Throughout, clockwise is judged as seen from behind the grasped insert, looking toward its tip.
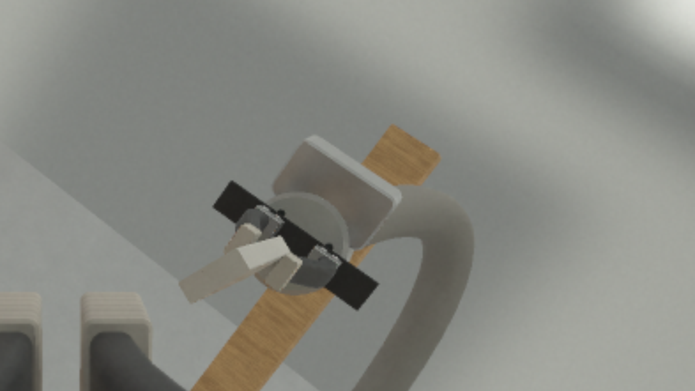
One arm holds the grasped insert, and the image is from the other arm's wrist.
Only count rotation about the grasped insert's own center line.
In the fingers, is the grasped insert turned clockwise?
no
